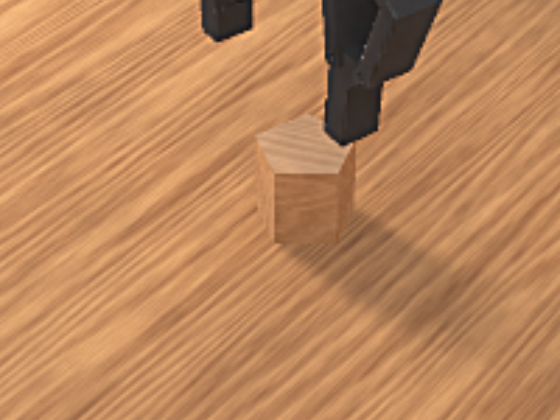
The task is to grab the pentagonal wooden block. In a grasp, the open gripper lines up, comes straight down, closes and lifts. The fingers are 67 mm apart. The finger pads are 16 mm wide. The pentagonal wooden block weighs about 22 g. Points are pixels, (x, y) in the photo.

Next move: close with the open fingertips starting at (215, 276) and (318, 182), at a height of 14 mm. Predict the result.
A finger hits the pentagonal wooden block on the way in.
